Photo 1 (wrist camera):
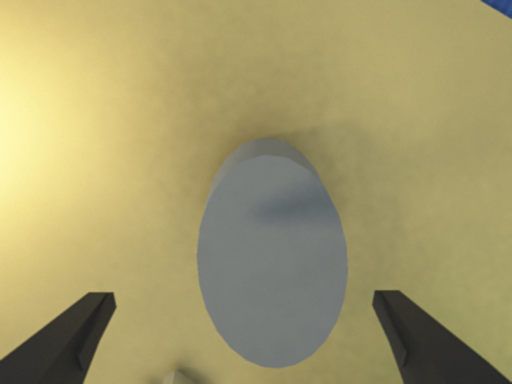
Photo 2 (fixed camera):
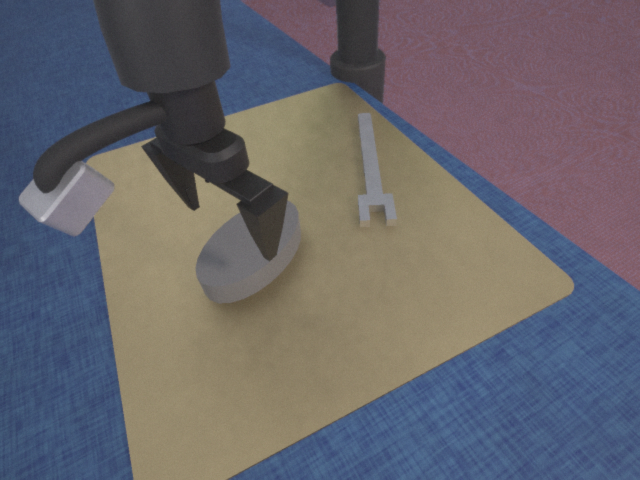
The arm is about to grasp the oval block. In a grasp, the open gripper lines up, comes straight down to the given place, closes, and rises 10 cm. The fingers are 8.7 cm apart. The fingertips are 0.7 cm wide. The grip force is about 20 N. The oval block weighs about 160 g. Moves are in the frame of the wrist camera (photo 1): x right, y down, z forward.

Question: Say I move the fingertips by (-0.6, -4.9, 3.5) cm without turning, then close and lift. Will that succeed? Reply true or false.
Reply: false
